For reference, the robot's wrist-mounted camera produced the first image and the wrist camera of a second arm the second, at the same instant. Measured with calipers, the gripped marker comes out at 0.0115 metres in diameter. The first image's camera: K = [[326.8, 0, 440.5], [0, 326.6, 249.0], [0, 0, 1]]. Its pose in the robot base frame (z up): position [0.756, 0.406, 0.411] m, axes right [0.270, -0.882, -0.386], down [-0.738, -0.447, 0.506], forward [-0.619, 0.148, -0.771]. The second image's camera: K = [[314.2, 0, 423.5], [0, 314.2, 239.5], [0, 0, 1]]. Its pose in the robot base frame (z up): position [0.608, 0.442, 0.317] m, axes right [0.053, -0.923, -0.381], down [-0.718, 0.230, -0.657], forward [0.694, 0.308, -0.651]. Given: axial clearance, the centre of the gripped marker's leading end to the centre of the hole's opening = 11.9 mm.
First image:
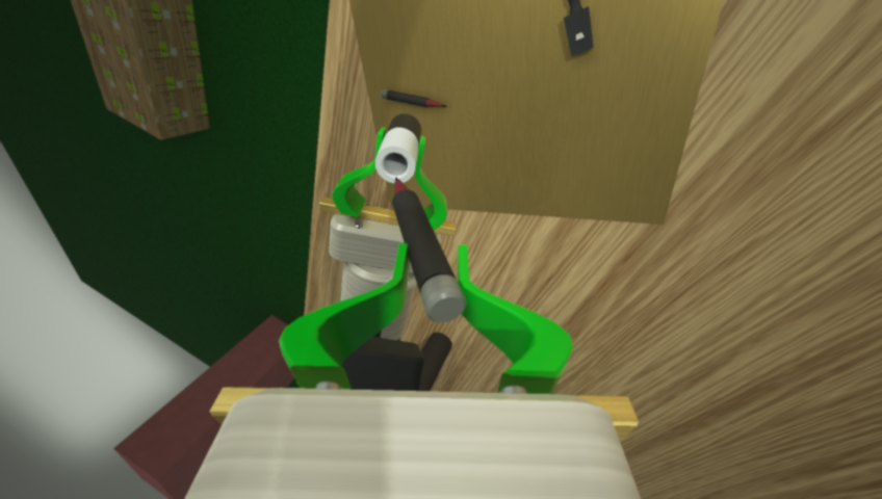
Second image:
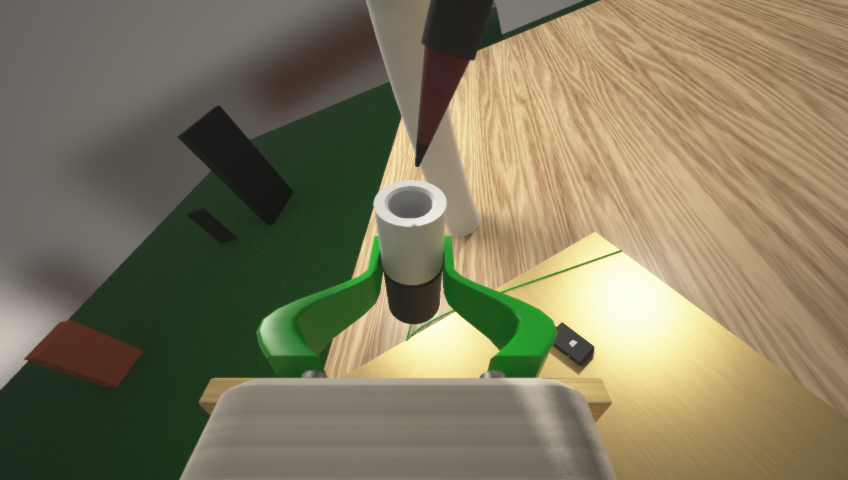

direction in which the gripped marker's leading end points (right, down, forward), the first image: [-0.26, -0.56, 0.78]
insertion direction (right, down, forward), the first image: [0.02, -0.64, 0.77]

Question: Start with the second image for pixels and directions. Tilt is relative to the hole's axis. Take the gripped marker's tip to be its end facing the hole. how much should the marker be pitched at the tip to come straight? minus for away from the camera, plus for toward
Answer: -7°

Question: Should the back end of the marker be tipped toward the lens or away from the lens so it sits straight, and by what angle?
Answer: Toward the lens, 7°
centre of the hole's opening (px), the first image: (395, 165)

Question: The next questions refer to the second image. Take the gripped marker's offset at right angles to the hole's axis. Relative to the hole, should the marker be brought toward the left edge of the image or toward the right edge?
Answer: It should be brought toward the left edge.

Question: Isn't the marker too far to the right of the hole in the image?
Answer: Yes
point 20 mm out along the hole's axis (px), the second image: (407, 135)
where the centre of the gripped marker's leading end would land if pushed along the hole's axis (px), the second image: (417, 202)
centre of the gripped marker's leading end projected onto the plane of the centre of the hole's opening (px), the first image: (399, 167)

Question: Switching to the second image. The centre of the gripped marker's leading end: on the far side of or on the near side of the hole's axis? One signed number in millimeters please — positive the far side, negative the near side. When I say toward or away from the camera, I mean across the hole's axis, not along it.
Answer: -0.5
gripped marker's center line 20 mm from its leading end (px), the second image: (439, 82)

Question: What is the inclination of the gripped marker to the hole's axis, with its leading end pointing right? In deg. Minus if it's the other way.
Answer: -15

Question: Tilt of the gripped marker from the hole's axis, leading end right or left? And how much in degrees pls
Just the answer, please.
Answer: 15° left
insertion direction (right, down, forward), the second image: [0.00, 0.70, 0.72]
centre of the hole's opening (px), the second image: (410, 201)
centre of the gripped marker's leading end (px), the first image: (396, 177)
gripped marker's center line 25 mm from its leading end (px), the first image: (405, 200)
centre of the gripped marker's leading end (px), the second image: (416, 166)
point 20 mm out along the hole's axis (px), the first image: (389, 184)

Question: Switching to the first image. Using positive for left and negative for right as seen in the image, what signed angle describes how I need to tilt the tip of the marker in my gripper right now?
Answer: -14°

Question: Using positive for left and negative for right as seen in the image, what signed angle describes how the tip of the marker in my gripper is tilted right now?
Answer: 14°
